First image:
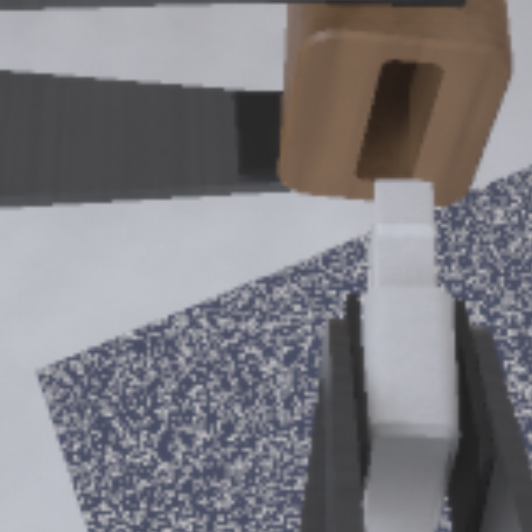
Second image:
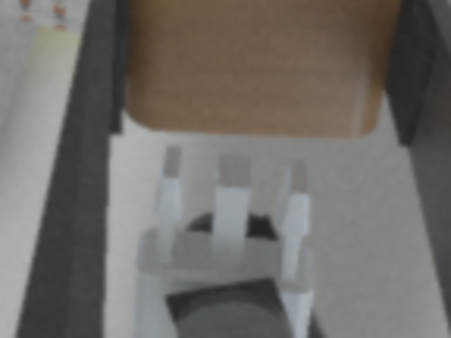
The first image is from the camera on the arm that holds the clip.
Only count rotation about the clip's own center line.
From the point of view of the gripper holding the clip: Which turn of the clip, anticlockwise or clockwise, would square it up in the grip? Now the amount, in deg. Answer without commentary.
clockwise, 3°

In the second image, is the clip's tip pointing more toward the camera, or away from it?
toward
